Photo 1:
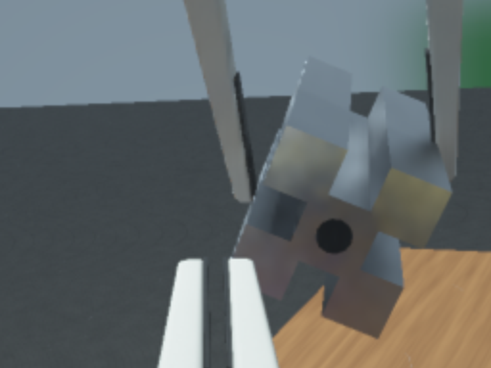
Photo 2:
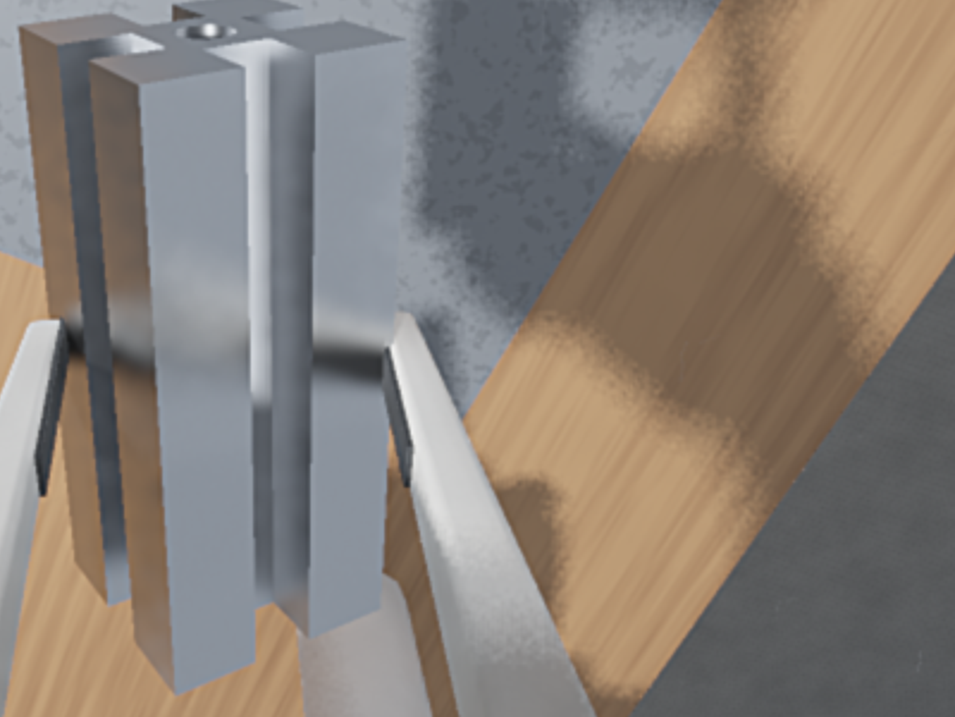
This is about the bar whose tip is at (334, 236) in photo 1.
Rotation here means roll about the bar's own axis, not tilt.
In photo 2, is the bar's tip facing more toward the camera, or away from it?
away
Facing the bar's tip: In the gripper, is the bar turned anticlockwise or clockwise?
clockwise
